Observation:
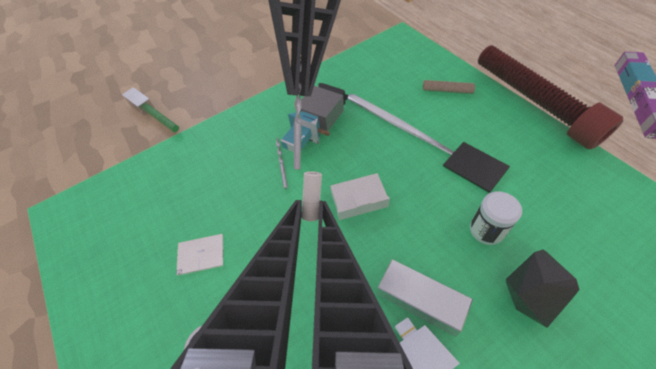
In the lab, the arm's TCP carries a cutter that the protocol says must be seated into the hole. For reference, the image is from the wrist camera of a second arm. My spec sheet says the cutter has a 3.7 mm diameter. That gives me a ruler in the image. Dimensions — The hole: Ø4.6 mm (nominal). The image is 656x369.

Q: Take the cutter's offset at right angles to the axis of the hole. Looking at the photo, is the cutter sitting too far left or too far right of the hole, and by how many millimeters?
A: Too far left, 8.2 mm

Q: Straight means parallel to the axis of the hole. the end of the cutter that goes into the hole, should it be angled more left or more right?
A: left
